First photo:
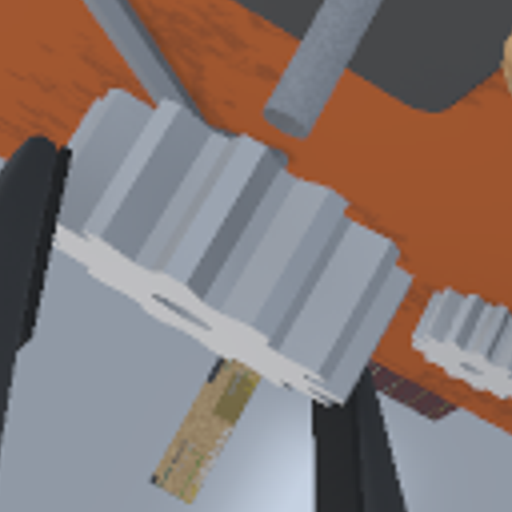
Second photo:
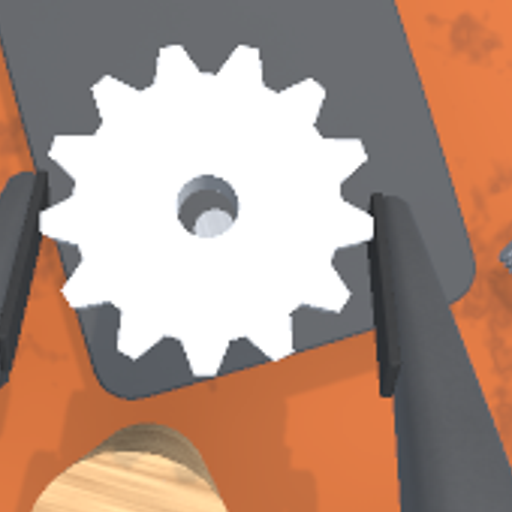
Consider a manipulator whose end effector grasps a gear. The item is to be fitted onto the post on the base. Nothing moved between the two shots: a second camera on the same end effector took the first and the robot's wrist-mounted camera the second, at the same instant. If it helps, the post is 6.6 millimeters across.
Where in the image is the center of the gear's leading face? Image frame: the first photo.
(252, 193)

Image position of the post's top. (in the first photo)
(285, 123)

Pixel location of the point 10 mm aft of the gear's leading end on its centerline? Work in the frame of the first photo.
(211, 262)

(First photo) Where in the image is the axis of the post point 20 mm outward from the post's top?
(208, 259)

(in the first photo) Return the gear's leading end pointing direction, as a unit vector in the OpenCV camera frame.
[0.51, -0.84, 0.17]

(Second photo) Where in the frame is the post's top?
(215, 229)

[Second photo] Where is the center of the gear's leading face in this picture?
(206, 217)

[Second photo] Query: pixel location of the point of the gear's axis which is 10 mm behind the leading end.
(207, 211)

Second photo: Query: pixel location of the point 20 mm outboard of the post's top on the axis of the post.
(216, 227)

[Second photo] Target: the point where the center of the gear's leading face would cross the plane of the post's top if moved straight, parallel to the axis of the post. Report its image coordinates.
(206, 219)

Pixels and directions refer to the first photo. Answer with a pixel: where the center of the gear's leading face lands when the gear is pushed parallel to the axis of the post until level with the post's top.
(287, 131)

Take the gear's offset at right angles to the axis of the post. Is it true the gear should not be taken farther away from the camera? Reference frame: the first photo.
Yes

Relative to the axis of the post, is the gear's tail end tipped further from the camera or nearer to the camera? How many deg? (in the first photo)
3° further

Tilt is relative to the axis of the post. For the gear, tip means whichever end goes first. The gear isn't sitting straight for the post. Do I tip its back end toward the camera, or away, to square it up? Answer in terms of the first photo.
Toward

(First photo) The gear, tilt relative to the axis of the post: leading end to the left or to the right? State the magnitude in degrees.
1° right

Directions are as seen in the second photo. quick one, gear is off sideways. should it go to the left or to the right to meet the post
to the right

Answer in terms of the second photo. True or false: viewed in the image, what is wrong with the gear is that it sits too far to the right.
False
